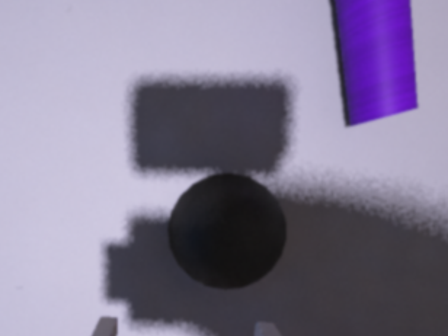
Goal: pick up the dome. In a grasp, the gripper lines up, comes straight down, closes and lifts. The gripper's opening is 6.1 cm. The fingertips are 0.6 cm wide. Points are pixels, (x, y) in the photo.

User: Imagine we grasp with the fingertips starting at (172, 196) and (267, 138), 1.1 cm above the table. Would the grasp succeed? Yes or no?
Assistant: No
